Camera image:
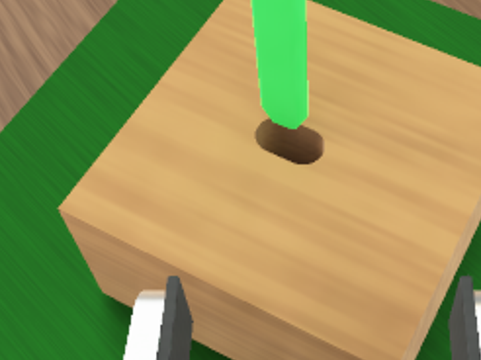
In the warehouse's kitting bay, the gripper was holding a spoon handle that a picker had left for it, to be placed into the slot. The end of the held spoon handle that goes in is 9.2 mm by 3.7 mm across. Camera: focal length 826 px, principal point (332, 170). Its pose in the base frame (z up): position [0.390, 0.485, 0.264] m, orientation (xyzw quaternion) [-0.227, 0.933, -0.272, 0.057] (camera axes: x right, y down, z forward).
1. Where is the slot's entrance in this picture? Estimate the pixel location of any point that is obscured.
(290, 140)
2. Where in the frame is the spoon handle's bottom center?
(285, 121)
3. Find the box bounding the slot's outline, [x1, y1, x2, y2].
[255, 117, 325, 164]
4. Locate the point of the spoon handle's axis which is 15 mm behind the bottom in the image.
(282, 70)
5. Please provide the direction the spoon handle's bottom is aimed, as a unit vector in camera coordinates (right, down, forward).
[-0.02, 0.53, 0.85]
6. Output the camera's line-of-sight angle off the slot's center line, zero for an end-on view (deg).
34 degrees
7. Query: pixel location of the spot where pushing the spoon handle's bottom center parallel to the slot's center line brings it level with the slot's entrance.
(285, 121)
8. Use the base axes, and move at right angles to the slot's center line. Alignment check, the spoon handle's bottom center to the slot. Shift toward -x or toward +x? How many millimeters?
-x, 3 mm
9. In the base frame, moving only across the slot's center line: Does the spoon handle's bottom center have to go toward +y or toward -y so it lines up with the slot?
+y
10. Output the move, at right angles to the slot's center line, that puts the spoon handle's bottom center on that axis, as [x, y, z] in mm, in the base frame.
[-2.8, 3.3, 0.0]
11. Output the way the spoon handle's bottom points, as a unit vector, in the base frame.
[0.00, 0.00, -1.00]
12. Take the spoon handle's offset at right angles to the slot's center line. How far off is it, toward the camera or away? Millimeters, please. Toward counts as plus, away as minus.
-4 mm
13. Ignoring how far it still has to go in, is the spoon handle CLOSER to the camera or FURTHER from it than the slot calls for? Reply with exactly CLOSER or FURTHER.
FURTHER
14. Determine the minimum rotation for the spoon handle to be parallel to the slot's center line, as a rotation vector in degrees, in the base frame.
[0, 0, 0]
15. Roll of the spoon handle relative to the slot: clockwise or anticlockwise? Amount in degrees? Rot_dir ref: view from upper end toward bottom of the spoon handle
Anticlockwise, 3 degrees
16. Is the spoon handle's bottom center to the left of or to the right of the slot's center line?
Left
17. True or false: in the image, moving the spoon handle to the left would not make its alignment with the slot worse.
False
